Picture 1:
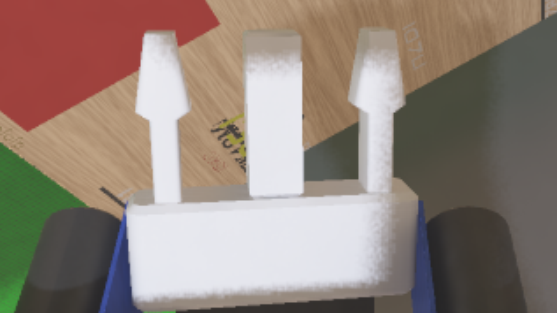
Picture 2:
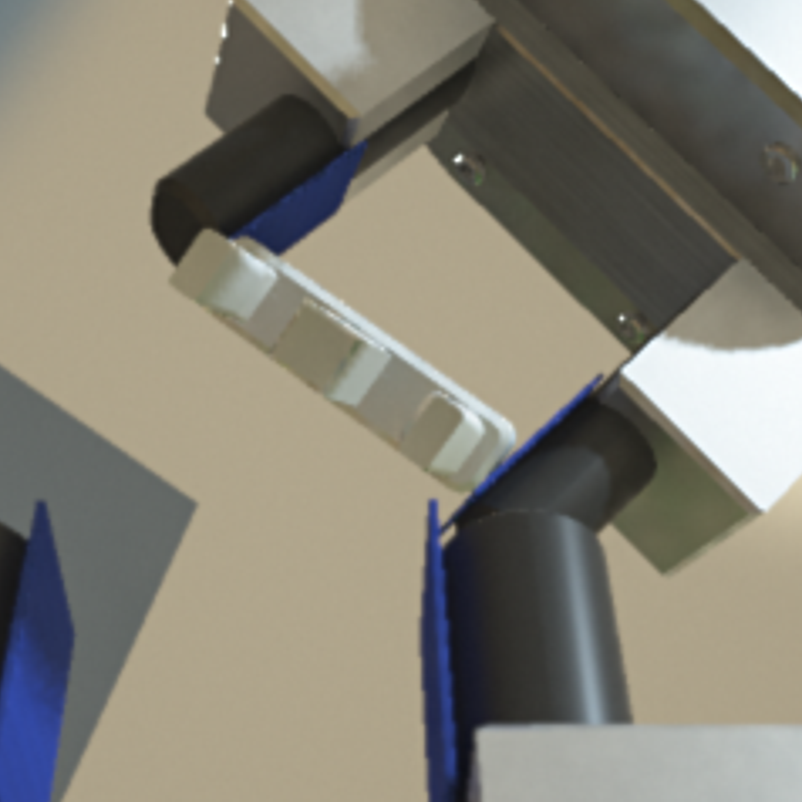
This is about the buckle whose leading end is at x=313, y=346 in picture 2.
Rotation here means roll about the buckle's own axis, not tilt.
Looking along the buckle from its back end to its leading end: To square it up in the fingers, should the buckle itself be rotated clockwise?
No

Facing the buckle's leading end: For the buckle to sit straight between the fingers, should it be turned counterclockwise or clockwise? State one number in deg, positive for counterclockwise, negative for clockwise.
-9.6

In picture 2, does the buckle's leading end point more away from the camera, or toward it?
Toward
